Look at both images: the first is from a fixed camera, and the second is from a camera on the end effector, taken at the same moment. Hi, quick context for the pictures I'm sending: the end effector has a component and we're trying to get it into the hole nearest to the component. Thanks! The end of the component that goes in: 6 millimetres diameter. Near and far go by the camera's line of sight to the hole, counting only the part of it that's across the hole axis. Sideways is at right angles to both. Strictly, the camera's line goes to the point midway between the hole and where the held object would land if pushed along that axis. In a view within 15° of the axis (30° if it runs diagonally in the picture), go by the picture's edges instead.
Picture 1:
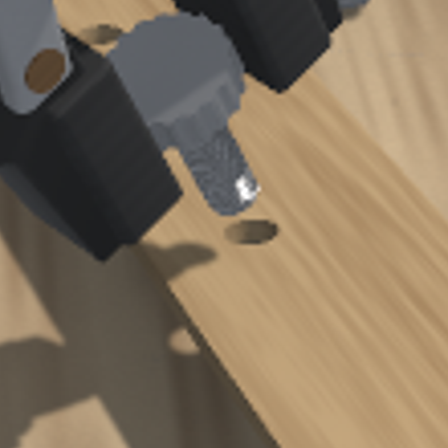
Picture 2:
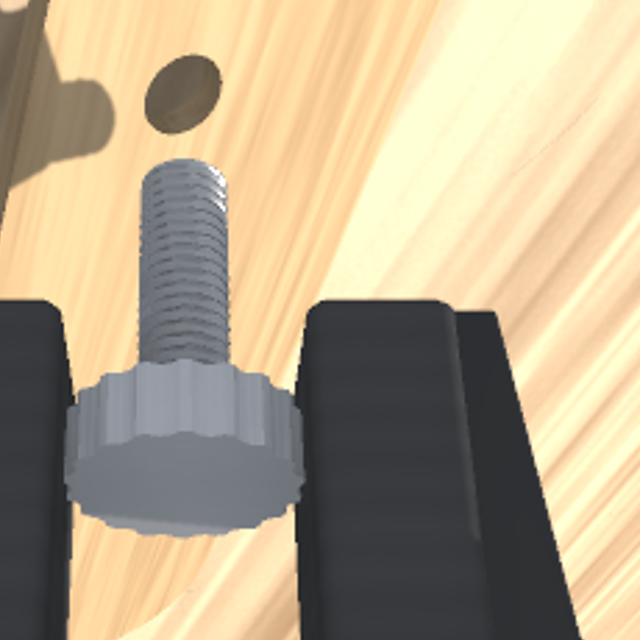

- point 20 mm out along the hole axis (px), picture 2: (333, 258)
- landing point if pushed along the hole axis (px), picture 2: (140, 134)
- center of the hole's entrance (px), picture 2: (183, 95)
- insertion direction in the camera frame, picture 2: [-0.46, -0.67, 0.58]
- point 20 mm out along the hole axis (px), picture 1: (237, 66)
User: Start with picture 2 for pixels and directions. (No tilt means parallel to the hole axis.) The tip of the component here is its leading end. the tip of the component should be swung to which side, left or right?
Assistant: left
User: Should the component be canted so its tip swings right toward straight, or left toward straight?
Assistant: Left
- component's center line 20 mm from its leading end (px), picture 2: (184, 442)
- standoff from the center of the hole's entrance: 7 mm
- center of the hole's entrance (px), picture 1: (251, 232)
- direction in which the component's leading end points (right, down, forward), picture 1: [0.21, 0.51, 0.83]
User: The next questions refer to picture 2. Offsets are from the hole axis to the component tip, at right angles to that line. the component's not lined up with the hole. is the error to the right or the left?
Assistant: to the left
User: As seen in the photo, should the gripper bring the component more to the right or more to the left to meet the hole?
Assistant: It should bring it more to the right.
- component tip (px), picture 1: (233, 194)
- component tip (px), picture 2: (184, 185)
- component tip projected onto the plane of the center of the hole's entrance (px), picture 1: (237, 248)
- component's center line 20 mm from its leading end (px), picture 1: (174, 86)
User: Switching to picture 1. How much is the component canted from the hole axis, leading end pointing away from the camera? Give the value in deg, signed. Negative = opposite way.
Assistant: +27.0
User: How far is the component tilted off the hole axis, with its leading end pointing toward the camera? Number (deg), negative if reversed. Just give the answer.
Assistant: -27.0
